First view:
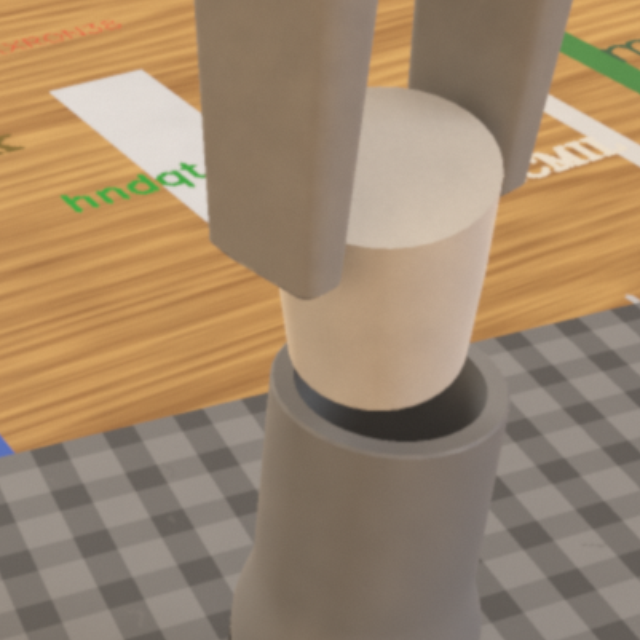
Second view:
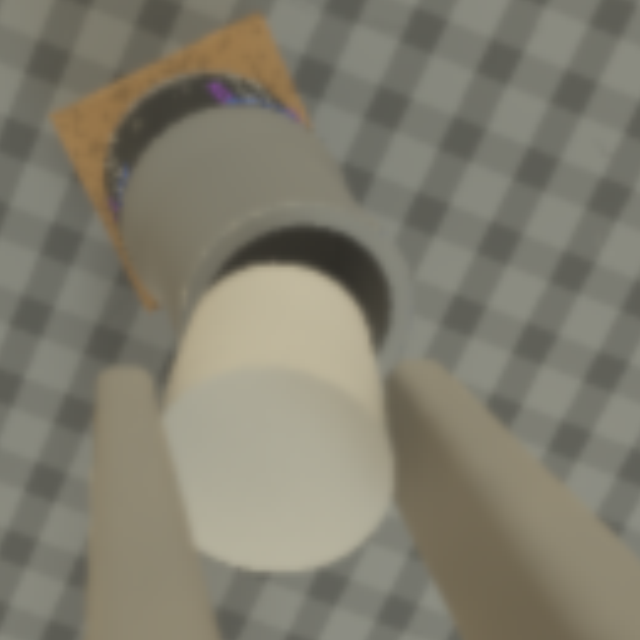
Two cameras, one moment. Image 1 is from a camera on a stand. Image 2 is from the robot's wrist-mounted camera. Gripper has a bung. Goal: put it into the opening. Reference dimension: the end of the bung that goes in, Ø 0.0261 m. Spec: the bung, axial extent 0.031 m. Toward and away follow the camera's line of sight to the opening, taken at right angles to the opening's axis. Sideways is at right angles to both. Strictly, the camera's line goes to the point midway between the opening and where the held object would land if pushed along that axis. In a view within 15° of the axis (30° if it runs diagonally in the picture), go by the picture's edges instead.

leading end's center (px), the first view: (377, 340)
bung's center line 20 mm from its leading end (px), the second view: (272, 422)
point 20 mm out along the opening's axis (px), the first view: (409, 256)

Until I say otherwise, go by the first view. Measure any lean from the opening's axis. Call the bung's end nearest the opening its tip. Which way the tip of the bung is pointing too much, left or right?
It points too much to the right.

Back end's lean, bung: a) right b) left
b
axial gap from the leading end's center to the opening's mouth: 9.1 mm
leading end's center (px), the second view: (277, 345)

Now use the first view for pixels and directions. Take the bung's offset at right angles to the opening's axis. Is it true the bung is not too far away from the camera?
Yes

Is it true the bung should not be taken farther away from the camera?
No
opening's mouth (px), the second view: (297, 315)
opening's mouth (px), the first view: (390, 381)
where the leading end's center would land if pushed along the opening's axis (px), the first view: (369, 396)

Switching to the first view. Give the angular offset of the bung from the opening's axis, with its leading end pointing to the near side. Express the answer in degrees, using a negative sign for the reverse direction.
-15

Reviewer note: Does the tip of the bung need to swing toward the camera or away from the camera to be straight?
The tip needs to swing 15° toward the camera.
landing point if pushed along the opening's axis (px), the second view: (262, 320)
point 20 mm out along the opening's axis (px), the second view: (334, 373)
